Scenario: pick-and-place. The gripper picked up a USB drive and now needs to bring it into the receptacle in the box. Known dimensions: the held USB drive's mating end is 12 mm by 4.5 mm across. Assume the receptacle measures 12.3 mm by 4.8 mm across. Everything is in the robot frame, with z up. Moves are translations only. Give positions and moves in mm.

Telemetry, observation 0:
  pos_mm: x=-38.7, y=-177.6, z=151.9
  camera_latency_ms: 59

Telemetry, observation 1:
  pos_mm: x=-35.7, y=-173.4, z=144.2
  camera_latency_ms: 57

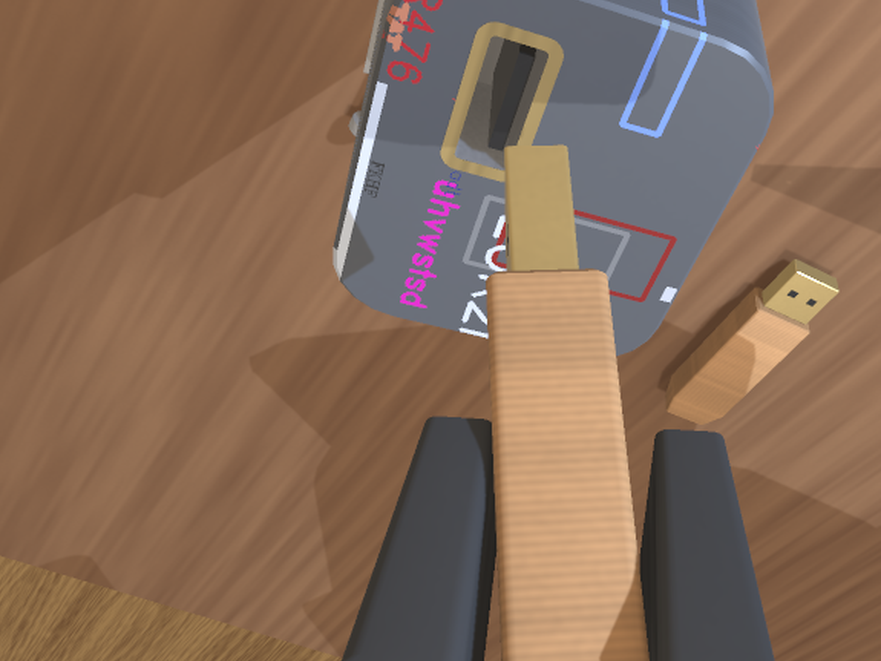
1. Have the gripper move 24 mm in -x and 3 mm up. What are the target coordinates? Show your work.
Now at x=-35.7, y=-173.4, z=144.2
Move by x=-24.0, y=0.0, z=3.0
x: -35.7 - 24.0 = -59.7
y: -173.4 + 0.0 = -173.4
z: 144.2 + 3.0 = 147.2
Answer: x=-59.7, y=-173.4, z=147.2

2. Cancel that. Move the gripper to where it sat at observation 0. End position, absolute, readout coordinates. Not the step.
x=-38.7, y=-177.6, z=151.9

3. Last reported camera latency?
57 ms

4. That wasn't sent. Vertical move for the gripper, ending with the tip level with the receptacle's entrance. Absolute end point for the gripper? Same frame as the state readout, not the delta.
x=-35.7, y=-173.4, z=132.0
